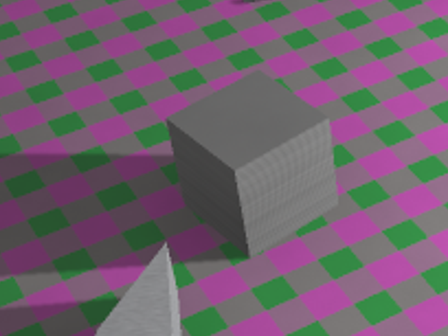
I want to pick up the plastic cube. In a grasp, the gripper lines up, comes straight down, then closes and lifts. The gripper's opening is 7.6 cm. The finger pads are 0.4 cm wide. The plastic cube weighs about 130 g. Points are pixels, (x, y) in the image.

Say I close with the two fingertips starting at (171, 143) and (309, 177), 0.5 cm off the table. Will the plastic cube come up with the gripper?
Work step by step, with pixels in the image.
Way in: a finger hits the plastic cube at (298, 101).
Answer: No.
